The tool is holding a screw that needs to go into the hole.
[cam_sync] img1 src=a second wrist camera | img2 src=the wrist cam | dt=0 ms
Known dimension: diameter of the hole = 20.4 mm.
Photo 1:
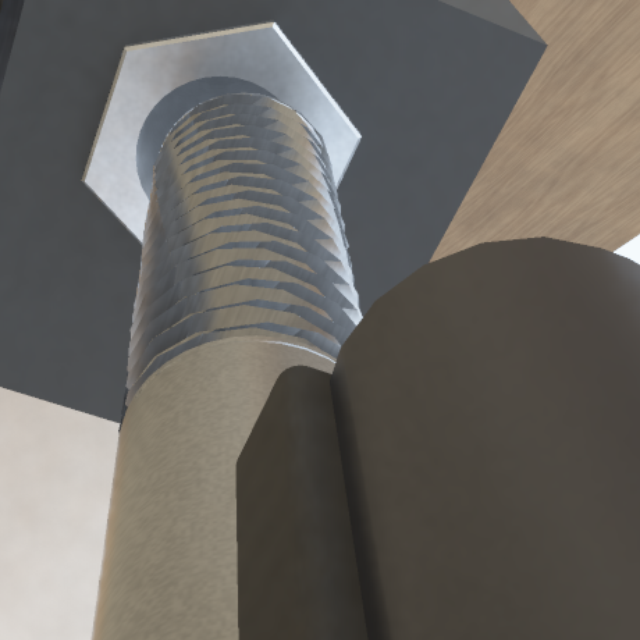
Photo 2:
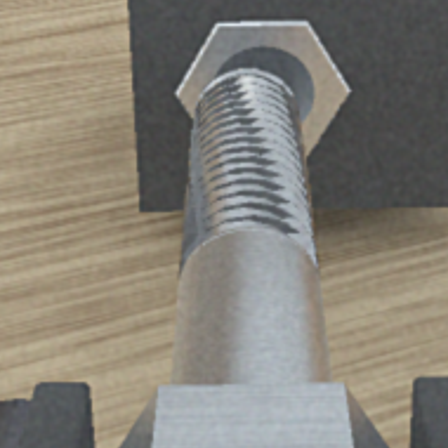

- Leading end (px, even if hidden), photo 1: [241, 176]
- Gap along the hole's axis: 11 mm
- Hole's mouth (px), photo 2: [263, 93]
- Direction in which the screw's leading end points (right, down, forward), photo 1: [0.01, -0.57, 0.82]
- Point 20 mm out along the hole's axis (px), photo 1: [219, 231]
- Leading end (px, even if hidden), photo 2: [246, 114]
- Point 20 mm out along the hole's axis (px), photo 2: [265, 143]
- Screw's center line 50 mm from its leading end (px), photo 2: [249, 282]
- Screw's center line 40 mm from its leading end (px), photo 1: [249, 368]
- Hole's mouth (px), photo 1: [219, 160]
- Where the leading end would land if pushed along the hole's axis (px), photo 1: [240, 139]
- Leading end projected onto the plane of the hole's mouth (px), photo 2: [246, 87]

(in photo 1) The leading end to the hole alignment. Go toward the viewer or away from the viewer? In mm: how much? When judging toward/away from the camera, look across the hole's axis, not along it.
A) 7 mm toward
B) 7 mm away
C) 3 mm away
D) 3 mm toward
C

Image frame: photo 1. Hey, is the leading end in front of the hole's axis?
Yes
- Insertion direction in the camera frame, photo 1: [0.01, -0.57, 0.82]
